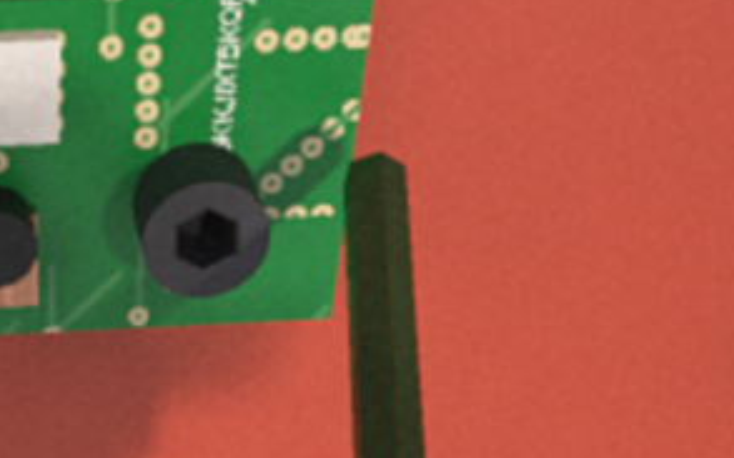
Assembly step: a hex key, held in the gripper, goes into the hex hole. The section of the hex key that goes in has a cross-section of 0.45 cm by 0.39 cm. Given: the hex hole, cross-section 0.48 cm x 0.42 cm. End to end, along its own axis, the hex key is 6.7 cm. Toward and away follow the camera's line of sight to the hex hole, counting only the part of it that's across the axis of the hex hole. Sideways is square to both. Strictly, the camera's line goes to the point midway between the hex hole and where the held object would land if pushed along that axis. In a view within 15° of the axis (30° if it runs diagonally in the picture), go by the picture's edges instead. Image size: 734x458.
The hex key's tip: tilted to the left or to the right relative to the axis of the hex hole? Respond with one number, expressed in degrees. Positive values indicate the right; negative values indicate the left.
14
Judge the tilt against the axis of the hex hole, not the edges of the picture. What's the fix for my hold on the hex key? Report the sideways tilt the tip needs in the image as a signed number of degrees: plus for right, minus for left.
-14°
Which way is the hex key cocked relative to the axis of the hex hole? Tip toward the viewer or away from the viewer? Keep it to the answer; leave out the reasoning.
toward
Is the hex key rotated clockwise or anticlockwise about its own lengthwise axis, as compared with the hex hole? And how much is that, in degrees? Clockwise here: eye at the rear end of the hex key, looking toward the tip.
clockwise, 2°
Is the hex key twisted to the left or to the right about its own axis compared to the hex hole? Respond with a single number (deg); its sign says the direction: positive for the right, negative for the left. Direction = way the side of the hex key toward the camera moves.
2
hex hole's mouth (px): [206, 241]
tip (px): [374, 173]
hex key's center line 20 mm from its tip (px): [385, 395]
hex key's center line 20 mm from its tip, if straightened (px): [451, 326]
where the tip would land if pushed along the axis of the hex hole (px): [371, 168]
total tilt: 18°
